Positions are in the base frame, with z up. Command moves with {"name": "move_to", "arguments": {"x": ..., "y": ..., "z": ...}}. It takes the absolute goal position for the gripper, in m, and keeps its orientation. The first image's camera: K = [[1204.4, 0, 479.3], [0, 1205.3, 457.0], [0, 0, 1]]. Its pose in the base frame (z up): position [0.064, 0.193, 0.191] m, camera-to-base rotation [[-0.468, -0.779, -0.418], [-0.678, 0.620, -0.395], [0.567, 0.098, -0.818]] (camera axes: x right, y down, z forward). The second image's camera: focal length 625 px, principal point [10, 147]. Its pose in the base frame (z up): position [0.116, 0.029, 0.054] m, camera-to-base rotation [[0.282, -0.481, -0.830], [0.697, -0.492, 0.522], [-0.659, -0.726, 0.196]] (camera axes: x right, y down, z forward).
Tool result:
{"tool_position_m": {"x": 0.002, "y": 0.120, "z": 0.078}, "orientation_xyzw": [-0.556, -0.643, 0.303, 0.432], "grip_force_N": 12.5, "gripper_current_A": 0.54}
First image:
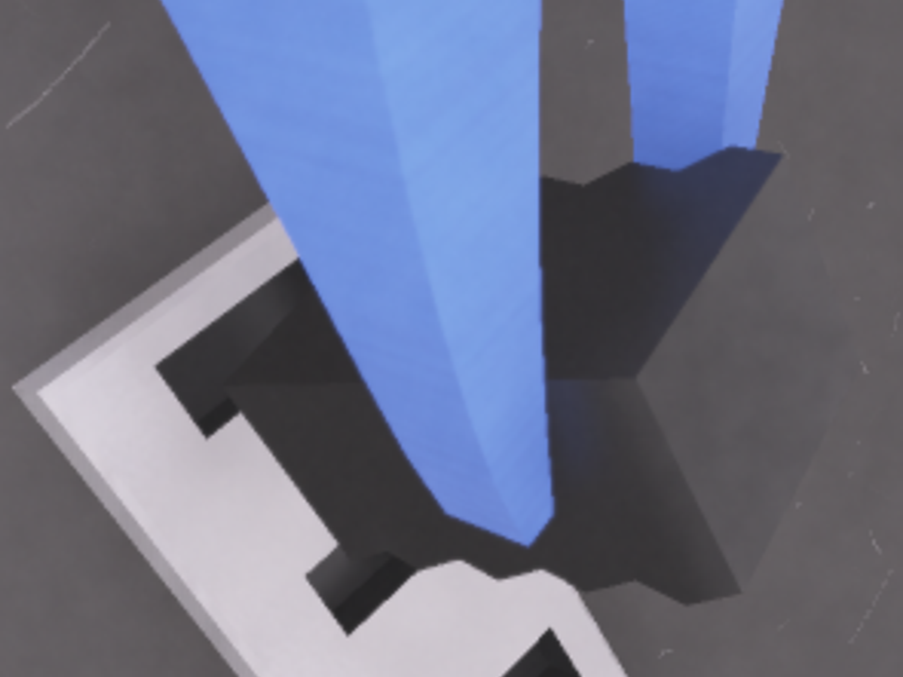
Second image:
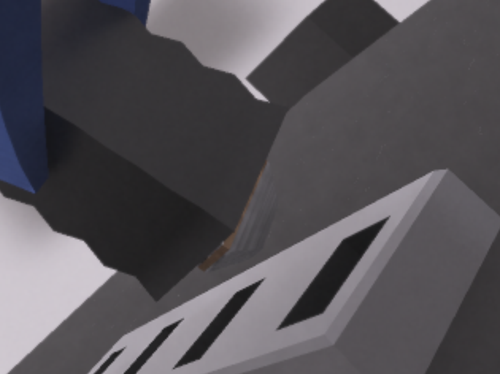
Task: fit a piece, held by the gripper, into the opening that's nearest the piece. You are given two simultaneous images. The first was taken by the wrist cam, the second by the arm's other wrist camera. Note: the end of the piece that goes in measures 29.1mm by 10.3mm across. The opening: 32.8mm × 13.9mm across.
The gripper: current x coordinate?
0.002
